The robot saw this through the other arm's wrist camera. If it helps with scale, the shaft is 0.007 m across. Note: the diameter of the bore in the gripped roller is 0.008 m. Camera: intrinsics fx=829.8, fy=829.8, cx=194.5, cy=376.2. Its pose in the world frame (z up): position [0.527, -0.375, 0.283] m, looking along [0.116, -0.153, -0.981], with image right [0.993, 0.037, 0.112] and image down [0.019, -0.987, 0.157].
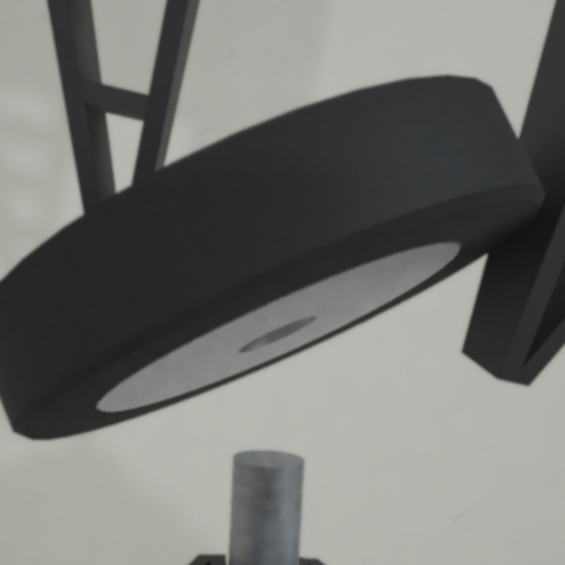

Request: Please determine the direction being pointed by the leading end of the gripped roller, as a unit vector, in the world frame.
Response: [0.39, -0.87, 0.30]

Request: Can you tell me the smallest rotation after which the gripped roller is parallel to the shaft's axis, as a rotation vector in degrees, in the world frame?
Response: [18, 0, -24]

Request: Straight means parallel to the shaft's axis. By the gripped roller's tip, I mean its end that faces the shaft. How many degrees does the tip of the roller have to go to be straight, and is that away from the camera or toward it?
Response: 13°, away from the camera

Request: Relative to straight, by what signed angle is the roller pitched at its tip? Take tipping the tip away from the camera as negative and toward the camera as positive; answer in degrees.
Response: +13°

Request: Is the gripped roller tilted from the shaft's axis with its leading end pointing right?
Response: Yes

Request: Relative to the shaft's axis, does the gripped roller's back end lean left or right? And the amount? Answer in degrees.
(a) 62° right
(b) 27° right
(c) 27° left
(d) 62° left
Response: c

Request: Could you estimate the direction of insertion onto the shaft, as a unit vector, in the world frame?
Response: [0.00, -1.00, 0.01]

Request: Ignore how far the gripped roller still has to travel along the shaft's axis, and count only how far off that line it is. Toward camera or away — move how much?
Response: 3 mm away from the camera.

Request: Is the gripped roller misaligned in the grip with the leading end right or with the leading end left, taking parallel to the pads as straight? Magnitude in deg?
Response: Right, 35°

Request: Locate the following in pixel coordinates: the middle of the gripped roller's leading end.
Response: (277, 335)

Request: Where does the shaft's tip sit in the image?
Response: (268, 458)

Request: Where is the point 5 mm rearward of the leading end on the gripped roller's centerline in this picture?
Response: (255, 286)

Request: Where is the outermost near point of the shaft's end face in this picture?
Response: (268, 467)

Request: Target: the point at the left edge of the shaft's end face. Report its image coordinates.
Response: (232, 456)

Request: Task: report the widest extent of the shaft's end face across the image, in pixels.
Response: 72 px

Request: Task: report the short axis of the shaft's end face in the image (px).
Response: 17 px

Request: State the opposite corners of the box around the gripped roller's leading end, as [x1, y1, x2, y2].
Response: [17, 193, 549, 443]

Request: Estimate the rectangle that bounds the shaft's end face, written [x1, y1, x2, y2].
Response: [233, 450, 304, 467]

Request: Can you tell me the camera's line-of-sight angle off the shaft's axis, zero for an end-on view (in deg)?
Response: 76°

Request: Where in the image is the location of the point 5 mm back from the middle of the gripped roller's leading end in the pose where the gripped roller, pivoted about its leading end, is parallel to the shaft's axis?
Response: (279, 280)

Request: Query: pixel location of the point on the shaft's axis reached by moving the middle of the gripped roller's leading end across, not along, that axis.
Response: (275, 332)

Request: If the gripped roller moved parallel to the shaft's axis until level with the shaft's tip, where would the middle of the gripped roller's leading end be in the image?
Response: (270, 466)

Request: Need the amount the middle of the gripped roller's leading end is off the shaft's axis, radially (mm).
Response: 3 mm
